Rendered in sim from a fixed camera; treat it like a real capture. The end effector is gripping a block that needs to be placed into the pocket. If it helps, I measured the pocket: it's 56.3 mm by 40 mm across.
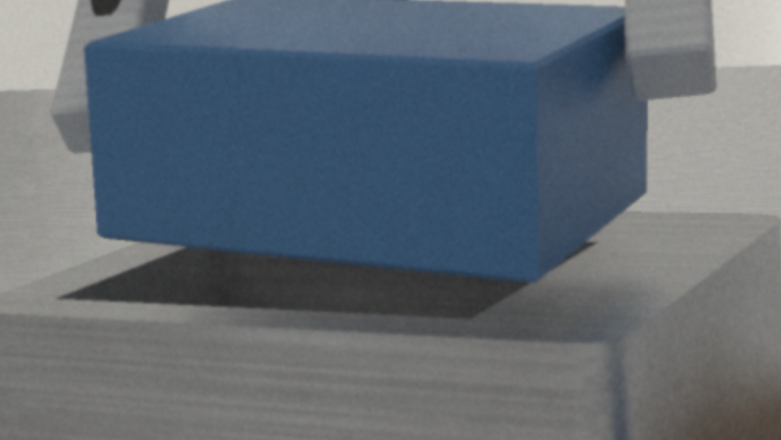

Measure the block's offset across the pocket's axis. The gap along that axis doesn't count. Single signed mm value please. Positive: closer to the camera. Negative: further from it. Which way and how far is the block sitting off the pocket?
5.5

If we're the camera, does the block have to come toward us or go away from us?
away from us

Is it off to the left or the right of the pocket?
right

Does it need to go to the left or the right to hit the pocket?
left

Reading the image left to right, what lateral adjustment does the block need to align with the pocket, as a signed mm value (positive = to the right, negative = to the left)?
-6.3 mm

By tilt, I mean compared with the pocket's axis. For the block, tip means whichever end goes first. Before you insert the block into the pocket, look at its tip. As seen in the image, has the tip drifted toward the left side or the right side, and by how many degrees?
The left side, 2.5 degrees

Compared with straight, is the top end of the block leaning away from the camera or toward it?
Toward
